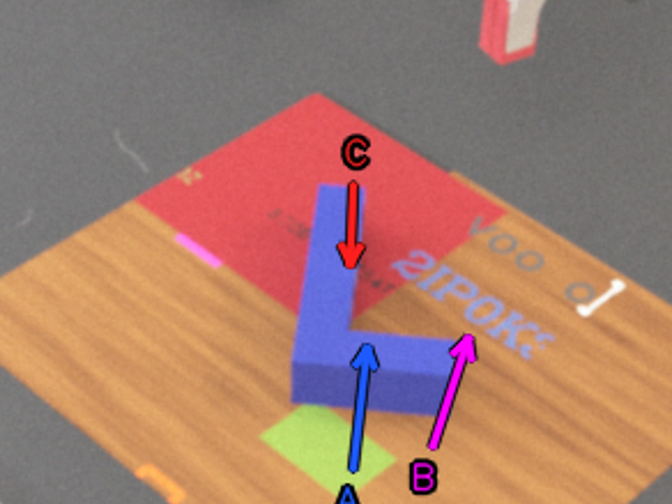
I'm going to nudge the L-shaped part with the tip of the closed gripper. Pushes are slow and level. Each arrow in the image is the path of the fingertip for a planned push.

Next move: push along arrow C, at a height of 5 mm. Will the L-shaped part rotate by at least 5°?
No
